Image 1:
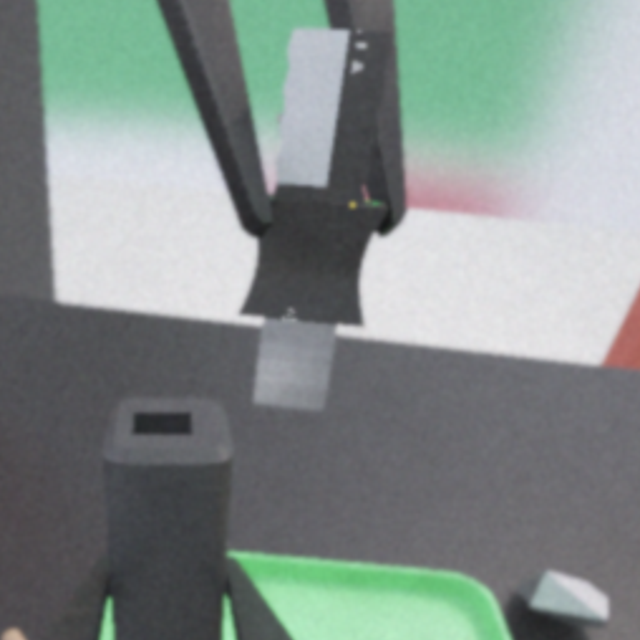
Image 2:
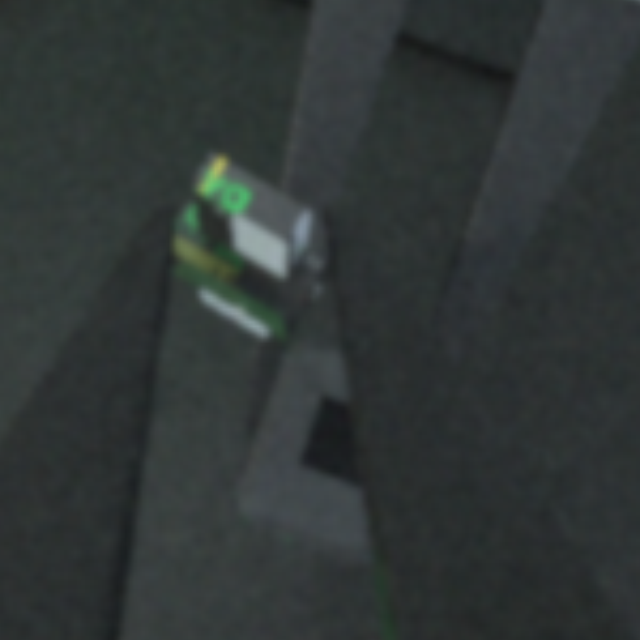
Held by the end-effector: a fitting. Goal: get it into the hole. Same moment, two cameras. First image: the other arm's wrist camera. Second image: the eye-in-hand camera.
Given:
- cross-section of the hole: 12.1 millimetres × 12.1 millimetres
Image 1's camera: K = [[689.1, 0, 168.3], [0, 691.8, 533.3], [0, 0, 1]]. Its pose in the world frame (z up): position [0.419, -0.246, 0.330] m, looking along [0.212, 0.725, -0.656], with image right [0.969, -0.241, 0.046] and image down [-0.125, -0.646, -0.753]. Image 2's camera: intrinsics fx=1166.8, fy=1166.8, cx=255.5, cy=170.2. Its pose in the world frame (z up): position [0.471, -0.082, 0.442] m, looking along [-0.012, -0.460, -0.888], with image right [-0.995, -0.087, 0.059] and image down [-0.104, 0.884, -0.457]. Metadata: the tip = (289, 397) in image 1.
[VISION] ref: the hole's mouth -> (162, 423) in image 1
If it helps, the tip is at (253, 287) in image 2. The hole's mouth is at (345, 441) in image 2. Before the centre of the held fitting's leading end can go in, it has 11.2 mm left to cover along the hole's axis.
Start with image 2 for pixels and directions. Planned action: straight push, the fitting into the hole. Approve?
No. Tilt the fitting's tail end 3° right, pivoting on its tip. Turn it 12° counterclockwise, as seen from its tail end. Move the fitting 15 mm right and 23 mm toward the bottom of the picture. Then slide it straight in.
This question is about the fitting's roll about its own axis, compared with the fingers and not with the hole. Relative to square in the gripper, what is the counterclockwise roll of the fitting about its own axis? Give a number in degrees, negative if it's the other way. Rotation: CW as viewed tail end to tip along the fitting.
-32
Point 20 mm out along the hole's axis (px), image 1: (161, 322)
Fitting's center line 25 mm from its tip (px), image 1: (311, 242)
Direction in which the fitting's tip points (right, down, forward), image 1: [-0.05, 0.86, 0.50]
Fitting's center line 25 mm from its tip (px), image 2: (251, 251)
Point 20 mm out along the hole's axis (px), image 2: (361, 433)
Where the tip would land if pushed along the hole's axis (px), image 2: (250, 300)
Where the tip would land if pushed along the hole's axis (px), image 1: (284, 457)
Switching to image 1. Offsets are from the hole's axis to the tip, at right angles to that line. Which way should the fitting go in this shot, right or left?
It should go left.
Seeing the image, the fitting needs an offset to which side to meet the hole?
The left
